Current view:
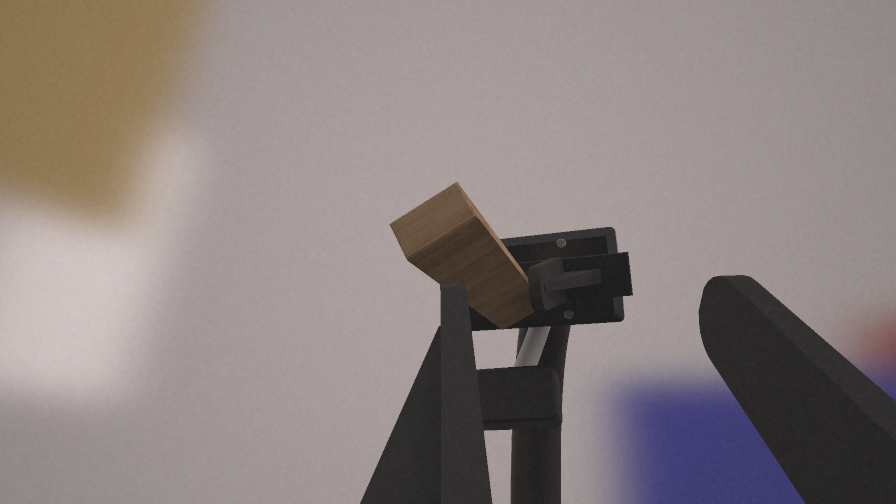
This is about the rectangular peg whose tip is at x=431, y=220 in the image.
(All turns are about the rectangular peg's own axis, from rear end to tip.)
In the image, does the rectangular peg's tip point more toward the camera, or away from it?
Toward

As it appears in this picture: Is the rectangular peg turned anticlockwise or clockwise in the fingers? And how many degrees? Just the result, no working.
26 degrees anticlockwise

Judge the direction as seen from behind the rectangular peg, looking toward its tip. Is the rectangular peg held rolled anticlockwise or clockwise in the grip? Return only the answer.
Clockwise

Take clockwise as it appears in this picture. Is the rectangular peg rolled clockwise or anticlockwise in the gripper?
Anticlockwise

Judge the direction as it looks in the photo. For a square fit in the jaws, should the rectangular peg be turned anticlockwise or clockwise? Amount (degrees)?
26 degrees clockwise
